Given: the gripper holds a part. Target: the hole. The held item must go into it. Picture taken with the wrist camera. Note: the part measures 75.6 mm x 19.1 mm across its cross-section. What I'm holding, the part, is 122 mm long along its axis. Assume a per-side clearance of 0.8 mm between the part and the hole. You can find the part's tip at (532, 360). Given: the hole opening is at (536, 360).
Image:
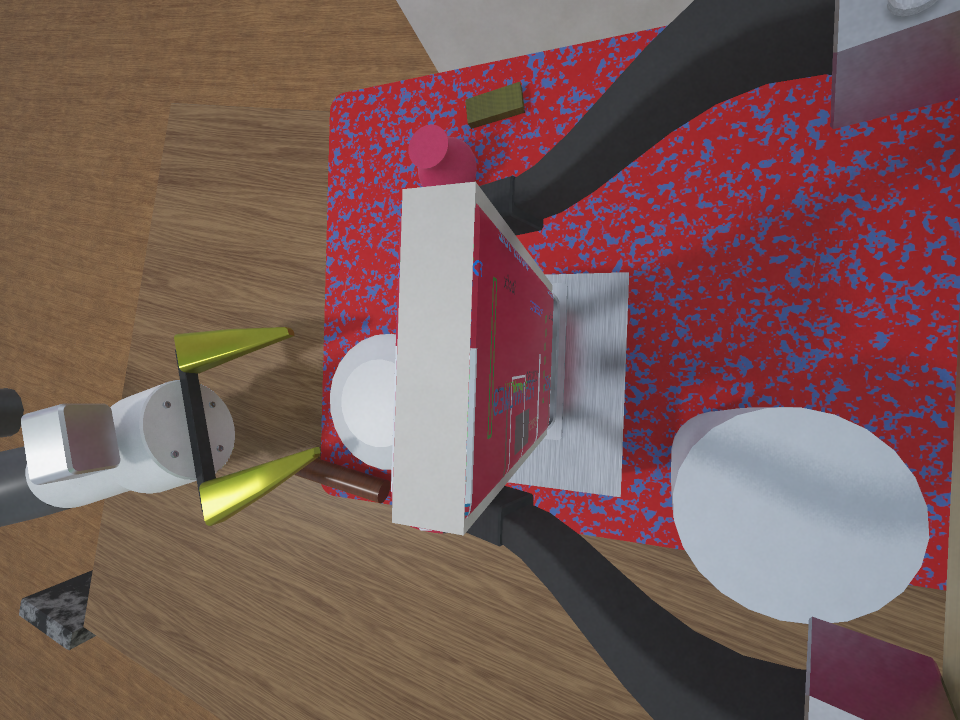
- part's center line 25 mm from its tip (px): (522, 360)
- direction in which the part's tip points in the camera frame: [0.30, 0.00, 0.95]
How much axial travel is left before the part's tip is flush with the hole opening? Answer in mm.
Unclear when looking along the axis: probably 8 to 32 mm. A side view would settle it.
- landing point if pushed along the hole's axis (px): (540, 360)
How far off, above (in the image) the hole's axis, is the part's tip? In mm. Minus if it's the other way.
0.1
